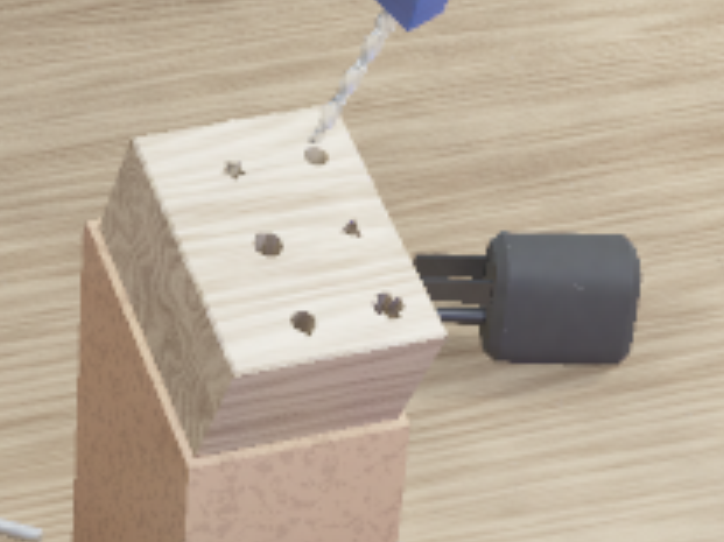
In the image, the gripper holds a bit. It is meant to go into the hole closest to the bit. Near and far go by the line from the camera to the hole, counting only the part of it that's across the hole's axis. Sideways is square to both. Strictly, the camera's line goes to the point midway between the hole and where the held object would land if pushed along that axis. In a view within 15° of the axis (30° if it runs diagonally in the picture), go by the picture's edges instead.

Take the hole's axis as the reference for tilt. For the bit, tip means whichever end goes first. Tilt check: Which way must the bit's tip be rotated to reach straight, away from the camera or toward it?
The tip must be rotated 9.2° away from the camera.
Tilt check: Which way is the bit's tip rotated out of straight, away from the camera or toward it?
The tip is rotated 9.2° toward the camera.
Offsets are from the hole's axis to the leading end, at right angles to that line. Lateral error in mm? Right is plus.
-1.9 mm
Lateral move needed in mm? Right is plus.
1.9 mm
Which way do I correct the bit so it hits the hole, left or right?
right
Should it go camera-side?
Yes.
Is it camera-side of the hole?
No.
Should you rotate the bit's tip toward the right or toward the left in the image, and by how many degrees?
Toward the right, 5.1°
